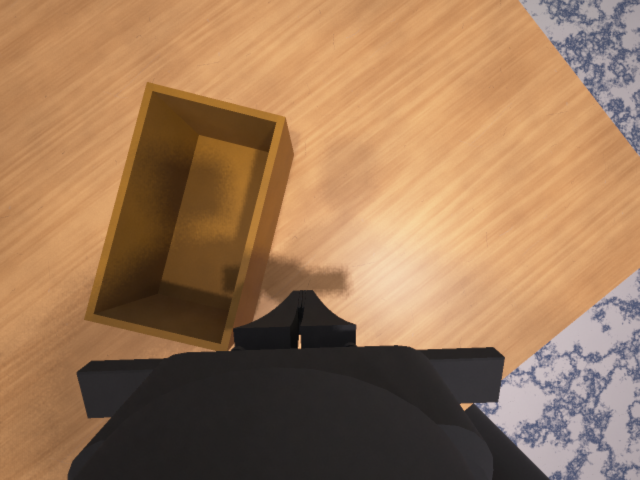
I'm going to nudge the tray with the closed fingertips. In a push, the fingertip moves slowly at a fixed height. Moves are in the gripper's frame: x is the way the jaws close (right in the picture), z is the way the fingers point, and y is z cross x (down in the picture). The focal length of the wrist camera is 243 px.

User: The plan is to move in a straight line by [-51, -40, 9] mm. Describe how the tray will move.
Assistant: It slides along with almost no turn.

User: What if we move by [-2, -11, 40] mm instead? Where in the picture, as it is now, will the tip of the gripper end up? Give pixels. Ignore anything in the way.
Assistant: [302, 262]

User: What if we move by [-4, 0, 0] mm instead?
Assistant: [296, 302]
